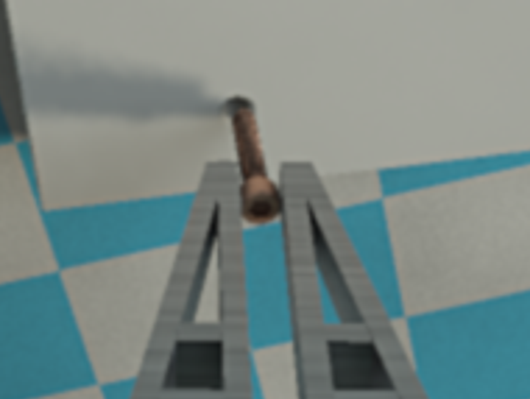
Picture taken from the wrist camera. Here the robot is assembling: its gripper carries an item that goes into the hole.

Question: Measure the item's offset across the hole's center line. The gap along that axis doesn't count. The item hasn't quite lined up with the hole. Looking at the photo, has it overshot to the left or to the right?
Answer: It has overshot to the right.
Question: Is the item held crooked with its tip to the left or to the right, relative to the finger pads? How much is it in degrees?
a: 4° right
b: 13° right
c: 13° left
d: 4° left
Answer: d
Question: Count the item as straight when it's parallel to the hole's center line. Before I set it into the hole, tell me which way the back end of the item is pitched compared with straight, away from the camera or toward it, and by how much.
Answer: Toward the camera by 3°
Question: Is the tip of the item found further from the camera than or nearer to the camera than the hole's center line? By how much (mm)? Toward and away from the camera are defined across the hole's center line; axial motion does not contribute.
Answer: nearer, 0.4 mm
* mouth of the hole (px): (236, 111)
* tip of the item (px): (243, 119)
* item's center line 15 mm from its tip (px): (258, 197)
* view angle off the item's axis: 35°
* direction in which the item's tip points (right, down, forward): [-0.07, -0.42, 0.91]
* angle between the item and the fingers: 5°
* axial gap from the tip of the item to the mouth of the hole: 2.5 mm
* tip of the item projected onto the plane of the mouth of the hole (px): (241, 107)
